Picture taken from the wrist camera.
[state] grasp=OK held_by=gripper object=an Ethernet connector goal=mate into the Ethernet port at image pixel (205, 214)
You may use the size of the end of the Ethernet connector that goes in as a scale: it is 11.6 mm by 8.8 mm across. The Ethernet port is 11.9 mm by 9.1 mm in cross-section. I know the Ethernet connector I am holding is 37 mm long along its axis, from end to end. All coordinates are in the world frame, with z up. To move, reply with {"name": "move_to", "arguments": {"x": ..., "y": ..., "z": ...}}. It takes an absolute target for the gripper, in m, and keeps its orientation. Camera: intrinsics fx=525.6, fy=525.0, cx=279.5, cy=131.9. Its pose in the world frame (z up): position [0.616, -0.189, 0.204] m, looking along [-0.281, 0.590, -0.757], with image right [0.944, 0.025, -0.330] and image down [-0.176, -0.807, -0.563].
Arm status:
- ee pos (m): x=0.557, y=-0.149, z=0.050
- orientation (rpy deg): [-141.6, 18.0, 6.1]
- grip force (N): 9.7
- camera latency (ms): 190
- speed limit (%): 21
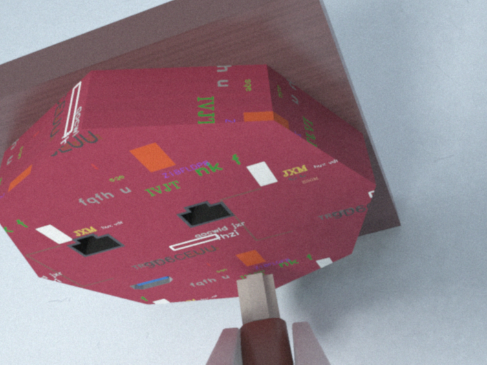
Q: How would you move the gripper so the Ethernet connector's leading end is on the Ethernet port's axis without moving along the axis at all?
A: {"name": "move_to", "arguments": {"x": 0.558, "y": -0.149, "z": 0.088}}

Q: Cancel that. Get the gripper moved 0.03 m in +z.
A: {"name": "move_to", "arguments": {"x": 0.557, "y": -0.149, "z": 0.080}}
